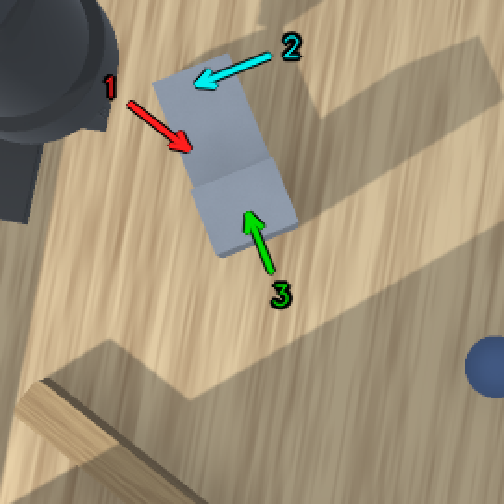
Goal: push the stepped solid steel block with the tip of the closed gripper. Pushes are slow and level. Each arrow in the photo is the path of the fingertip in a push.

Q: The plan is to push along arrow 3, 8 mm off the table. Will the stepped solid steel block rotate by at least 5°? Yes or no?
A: No
